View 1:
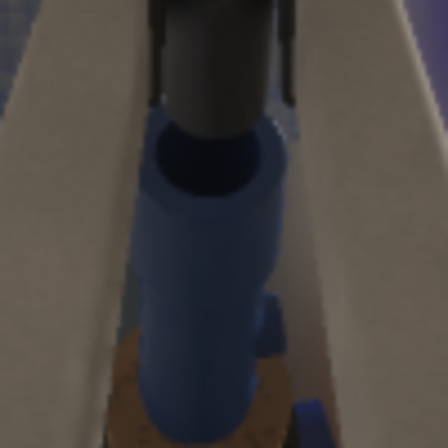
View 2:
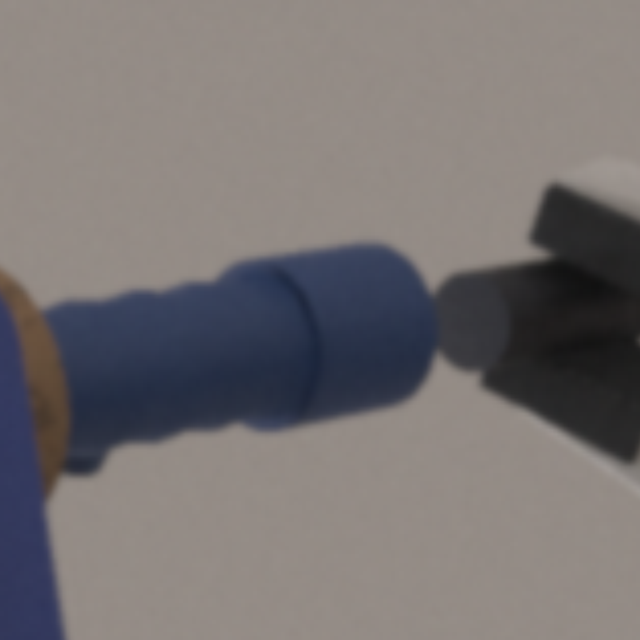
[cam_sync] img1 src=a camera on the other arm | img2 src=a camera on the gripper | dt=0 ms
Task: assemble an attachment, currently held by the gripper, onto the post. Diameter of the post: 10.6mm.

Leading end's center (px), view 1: (208, 152)
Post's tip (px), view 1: (214, 95)
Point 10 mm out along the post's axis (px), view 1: (211, 156)
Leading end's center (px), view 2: (374, 325)
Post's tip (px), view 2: (468, 322)
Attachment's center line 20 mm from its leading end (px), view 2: (227, 351)
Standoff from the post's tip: 11.9 mm
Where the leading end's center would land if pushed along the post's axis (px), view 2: (455, 310)
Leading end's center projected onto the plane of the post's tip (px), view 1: (211, 80)
